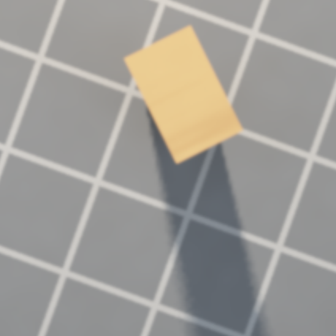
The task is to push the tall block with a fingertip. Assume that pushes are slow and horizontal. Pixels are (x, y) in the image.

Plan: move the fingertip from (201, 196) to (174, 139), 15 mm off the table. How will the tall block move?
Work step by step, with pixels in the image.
In the image, it goes mostly up.
The center of mass is at (181, 100). Projected to the push's height, it's at (179, 104).
The push's line passes left of the center of mass.
Pushing up, left of the center of mass, turns it clockwise.
Answer: It slides, and turns clockwise by about 15° (seen from above).
